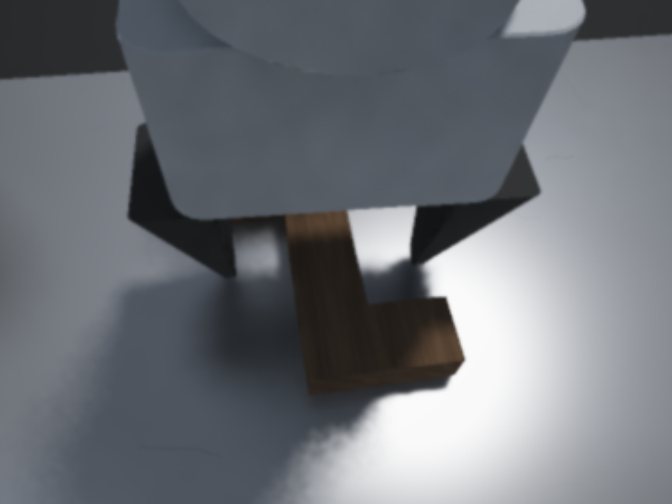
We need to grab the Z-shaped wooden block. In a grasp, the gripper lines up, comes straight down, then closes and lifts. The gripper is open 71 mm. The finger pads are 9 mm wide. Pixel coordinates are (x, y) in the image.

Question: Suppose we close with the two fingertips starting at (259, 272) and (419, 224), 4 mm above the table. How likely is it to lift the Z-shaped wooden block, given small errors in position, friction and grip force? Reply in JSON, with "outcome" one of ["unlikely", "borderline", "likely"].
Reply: {"outcome": "borderline"}
